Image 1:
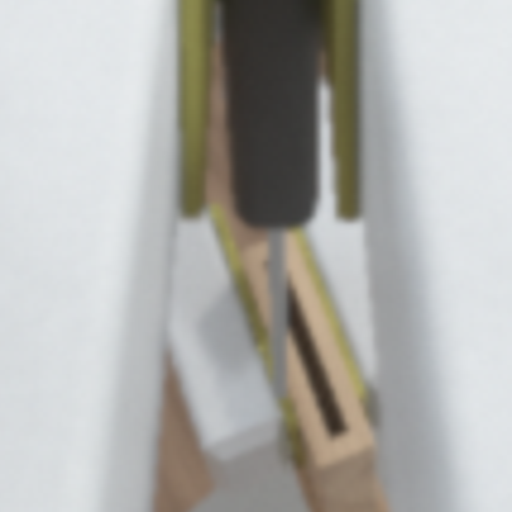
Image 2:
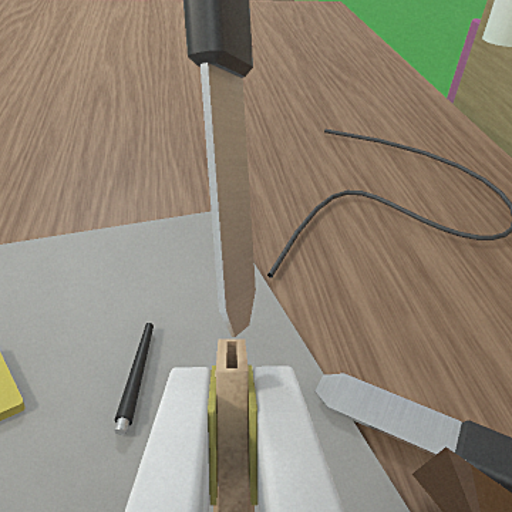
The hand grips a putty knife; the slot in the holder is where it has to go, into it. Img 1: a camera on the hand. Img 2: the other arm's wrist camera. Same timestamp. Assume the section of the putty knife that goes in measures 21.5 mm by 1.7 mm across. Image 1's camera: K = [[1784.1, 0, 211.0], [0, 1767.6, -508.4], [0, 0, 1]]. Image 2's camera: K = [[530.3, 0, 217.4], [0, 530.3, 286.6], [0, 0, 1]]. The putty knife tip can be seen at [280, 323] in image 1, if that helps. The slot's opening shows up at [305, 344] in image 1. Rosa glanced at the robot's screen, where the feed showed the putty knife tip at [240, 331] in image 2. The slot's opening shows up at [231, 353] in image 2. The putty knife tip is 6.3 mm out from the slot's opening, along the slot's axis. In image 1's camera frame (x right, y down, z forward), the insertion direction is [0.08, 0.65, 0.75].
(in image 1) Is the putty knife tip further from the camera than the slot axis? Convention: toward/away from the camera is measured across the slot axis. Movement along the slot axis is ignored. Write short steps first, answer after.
Image 1: tip at [280, 323], slot at [305, 344]
Image 2: tip at [240, 331], slot at [231, 353]
Let g be the gap along the axis, d the offset away from image 1's camera, and s the offset to the right in image 1
s ≈ -2.6 mm
In image 1 it looks 2.7 mm out along the axis: 0.26 g + 0.96 d + 0.02 s = 2.7
In image 2 it looks 5.5 mm out along the axis: 0.96 g - 0.29 d + 0.06 s = 5.5
Solving: g = 6.2 mm, d = 1.2 mm
So: Yes
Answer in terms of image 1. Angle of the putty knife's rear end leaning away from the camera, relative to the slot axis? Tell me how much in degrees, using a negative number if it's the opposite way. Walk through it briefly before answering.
Tip at [280, 323]
50 mm back along its center line: [276, 159]
If it were straight, that would be at [254, 177]
The difference has a component of 14.3 px further from the camera
At about 9.74 px/mm, that's 14.3 / 9.74 = 1.5 mm
Its rear end leans asin(1.5 / 50) = 2° that way, so its tip points nearer to the camera
So: +2
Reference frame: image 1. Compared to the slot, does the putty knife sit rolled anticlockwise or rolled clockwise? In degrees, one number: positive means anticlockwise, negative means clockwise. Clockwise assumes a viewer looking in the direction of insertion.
-21
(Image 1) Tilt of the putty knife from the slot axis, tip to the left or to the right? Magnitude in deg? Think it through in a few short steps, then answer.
Tip at [280, 323]
50 mm back along its center line: [276, 159]
If it were straight, that would be at [254, 177]
The difference has a component of 24.8 px to the right
At about 9.79 px/mm, that's 24.8 / 9.79 = 2.5 mm
Its rear end leans asin(2.5 / 50) = 3° that way, so its tip points to the left
So: Left, 3°
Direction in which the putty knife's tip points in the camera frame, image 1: [0.04, 0.68, 0.73]
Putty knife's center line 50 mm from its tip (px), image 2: [226, 119]
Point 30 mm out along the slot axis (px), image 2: [230, 233]
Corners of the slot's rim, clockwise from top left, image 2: [226, 341], [236, 341], [237, 368], [226, 368]
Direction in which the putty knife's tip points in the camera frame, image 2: [0.07, 0.98, 0.19]
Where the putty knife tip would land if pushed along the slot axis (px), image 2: [241, 355]
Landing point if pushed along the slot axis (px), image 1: [283, 338]
